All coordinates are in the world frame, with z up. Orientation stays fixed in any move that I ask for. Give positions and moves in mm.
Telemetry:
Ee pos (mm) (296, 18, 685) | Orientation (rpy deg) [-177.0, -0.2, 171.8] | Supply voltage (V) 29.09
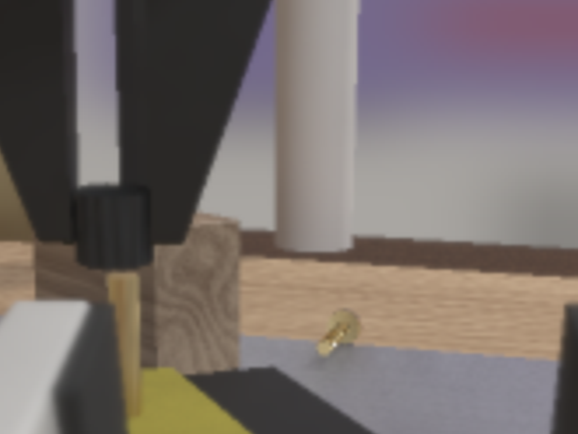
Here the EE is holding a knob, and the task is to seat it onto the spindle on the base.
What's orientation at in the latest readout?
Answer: [-177.0, -0.2, 171.8]
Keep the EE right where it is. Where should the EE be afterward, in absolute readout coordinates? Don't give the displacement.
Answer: (296, 18, 685)
